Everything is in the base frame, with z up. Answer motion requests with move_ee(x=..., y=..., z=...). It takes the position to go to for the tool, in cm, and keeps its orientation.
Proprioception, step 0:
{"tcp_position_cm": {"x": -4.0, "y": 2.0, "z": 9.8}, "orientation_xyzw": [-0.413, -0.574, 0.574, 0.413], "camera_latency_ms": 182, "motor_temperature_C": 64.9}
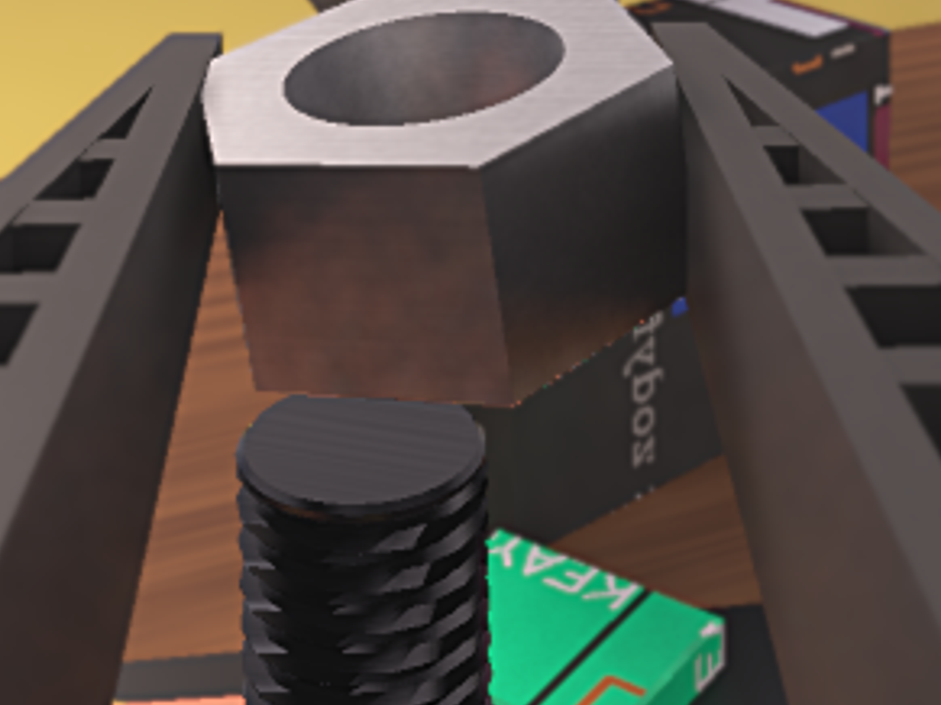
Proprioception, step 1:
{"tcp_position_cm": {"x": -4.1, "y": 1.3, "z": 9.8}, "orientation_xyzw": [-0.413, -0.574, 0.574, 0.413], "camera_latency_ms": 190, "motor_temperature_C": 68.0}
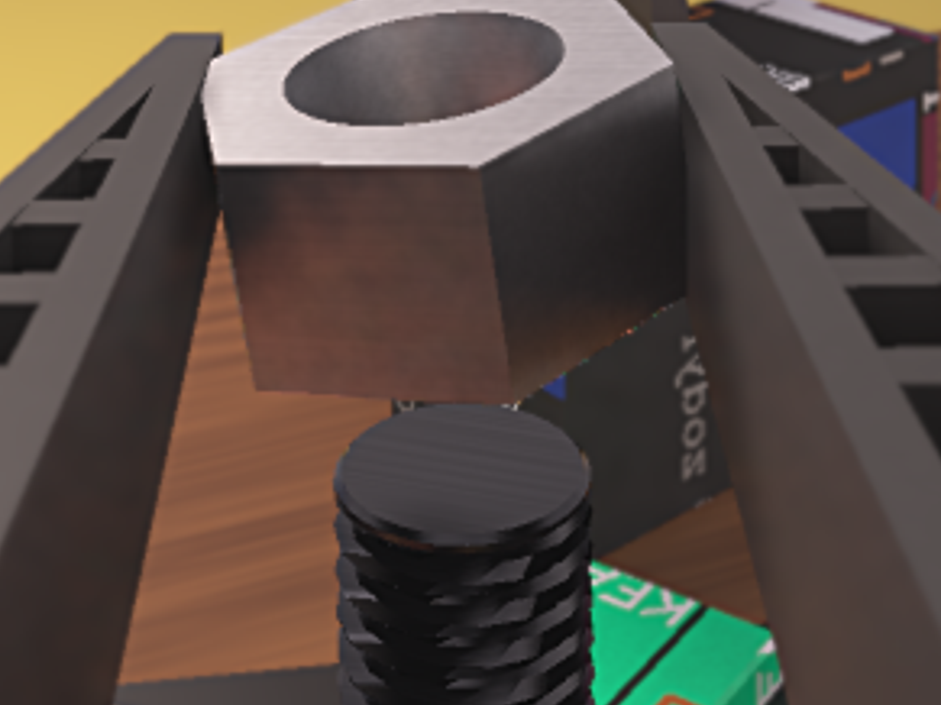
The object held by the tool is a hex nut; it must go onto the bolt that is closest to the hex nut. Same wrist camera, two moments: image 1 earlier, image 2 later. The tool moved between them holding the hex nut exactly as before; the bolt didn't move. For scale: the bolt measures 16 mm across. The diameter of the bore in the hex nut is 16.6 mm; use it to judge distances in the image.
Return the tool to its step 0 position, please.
move_ee(x=-4.0, y=2.0, z=9.8)

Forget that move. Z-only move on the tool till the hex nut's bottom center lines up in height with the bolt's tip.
move_ee(x=-4.1, y=1.3, z=8.6)
